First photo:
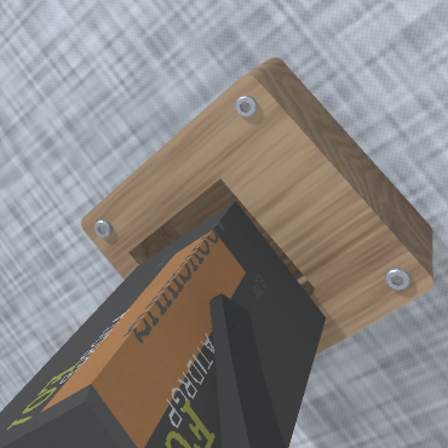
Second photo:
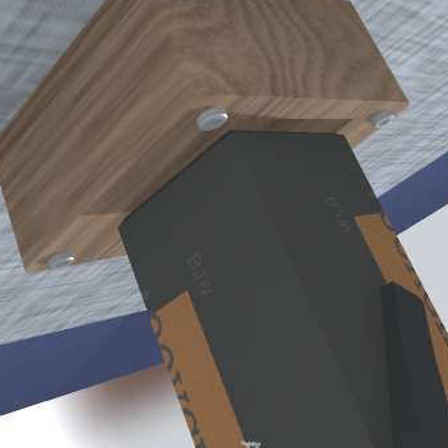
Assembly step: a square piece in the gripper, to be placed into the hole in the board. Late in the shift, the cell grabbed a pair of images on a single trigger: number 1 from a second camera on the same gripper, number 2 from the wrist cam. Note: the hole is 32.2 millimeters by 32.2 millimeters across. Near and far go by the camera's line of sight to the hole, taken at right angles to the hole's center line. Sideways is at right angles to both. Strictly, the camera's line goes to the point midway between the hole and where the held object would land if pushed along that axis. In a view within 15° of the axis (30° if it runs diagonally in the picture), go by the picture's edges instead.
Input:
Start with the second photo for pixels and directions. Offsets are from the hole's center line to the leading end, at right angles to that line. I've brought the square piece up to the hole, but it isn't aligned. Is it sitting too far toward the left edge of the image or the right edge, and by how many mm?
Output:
The left edge, 3 mm

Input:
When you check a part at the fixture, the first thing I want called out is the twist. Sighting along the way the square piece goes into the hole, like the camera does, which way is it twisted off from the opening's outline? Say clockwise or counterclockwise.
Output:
clockwise

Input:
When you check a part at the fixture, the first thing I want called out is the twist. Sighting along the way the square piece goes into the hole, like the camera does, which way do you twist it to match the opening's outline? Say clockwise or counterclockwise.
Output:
counterclockwise

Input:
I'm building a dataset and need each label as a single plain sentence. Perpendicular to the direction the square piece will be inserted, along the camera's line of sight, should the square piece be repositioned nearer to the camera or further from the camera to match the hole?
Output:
It should be repositioned further from the camera.

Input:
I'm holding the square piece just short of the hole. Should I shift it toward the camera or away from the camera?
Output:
I should shift it away from the camera.

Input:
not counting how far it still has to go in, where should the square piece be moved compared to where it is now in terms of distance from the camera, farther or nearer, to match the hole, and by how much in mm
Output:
farther, 3 mm
